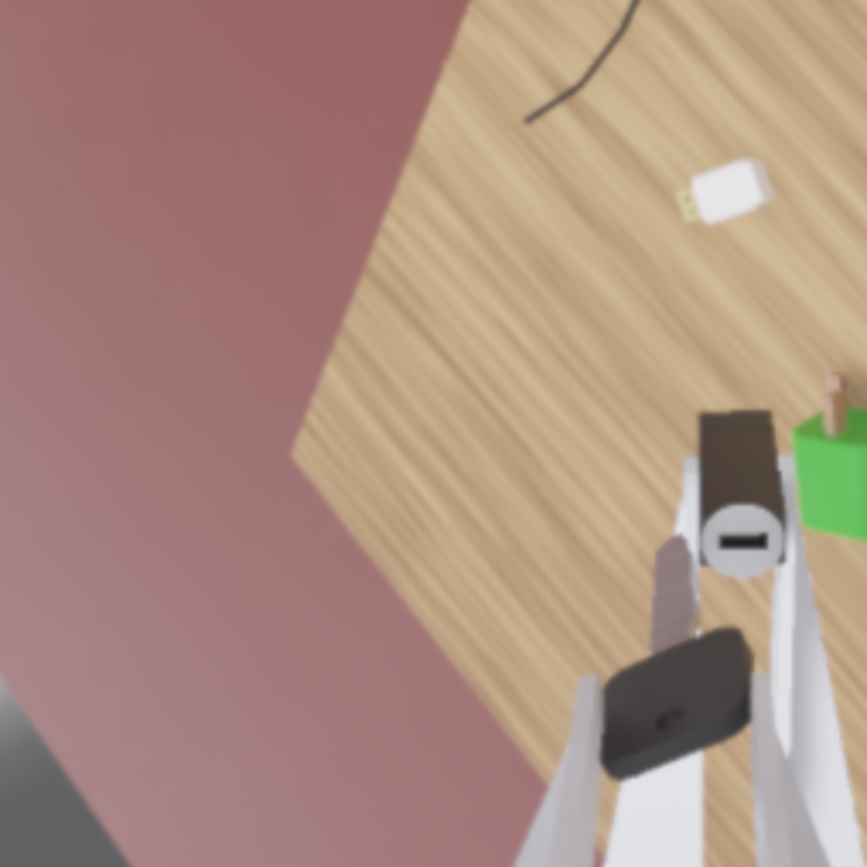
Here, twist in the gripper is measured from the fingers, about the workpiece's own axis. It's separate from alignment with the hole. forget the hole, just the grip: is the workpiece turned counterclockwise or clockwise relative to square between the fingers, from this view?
counterclockwise

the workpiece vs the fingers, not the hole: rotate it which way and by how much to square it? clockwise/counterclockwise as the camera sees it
clockwise, 25°

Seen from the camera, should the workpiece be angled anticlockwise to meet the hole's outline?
No

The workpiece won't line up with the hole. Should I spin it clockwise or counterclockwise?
Spin it 25° clockwise.

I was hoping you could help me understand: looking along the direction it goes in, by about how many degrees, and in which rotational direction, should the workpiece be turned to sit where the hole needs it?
25° clockwise

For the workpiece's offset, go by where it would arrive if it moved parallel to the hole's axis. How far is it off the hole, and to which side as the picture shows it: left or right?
10.0 mm to the left

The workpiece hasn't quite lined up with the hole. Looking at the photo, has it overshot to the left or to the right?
It has overshot to the left.
